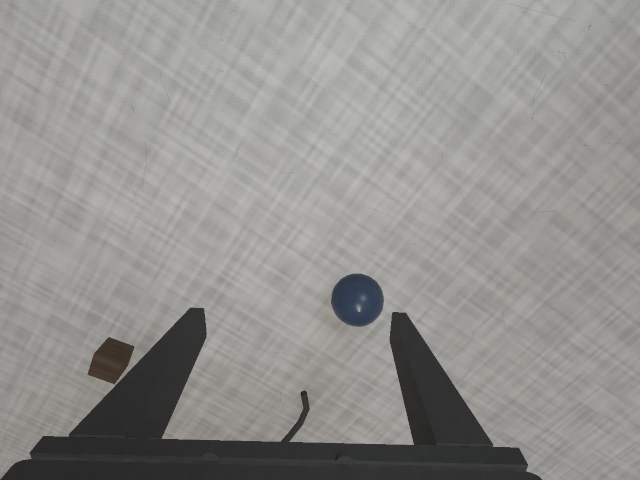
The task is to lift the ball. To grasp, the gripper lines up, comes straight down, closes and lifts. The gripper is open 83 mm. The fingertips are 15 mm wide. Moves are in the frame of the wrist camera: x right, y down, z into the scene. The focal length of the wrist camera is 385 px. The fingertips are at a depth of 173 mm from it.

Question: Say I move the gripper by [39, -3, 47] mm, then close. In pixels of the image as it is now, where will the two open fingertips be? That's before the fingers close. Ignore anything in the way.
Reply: [298, 298] and [444, 301]

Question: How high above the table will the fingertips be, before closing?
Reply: 18 mm

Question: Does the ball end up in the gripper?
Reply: Yes.
